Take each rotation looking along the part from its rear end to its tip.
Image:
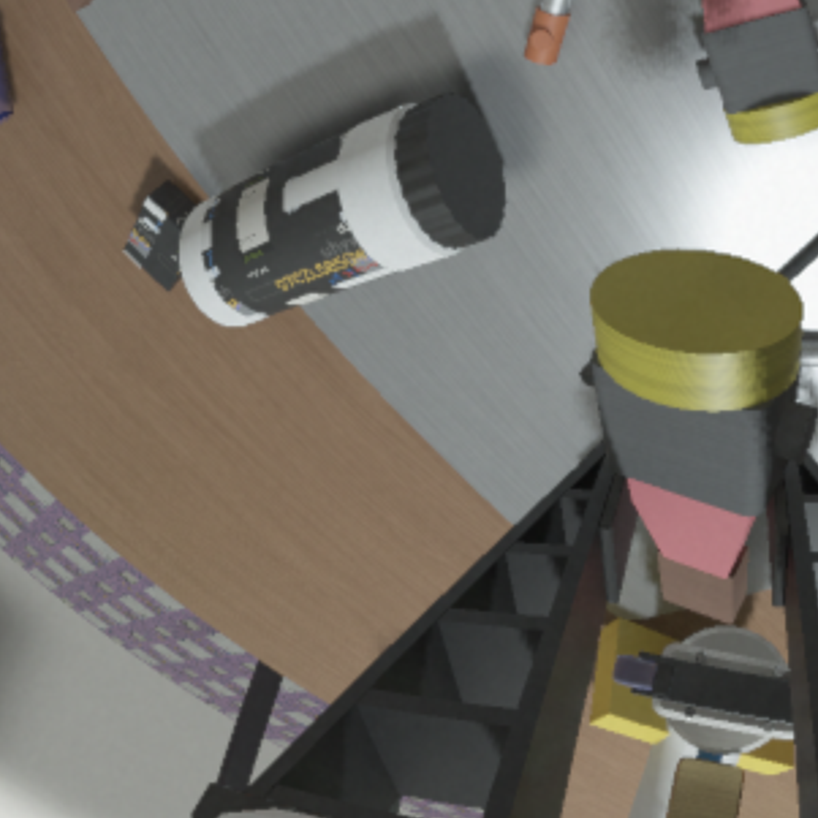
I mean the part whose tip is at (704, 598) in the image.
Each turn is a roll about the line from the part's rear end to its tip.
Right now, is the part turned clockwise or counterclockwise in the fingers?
clockwise
